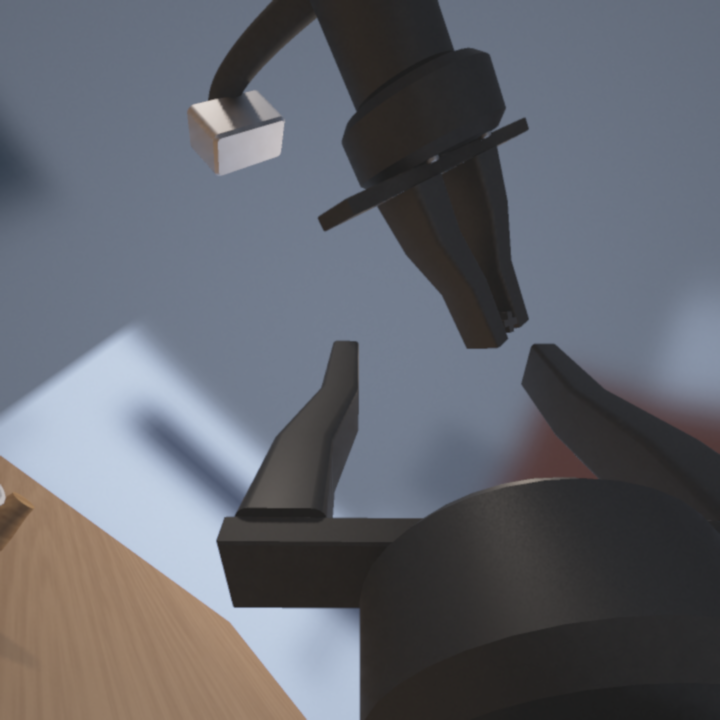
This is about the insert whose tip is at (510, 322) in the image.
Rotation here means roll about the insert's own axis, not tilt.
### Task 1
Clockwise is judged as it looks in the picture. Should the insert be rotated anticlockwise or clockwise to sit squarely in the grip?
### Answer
Anticlockwise
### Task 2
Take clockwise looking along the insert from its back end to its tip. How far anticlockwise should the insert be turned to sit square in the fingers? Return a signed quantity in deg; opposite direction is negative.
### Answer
-17
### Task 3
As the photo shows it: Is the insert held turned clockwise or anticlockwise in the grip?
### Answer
Clockwise
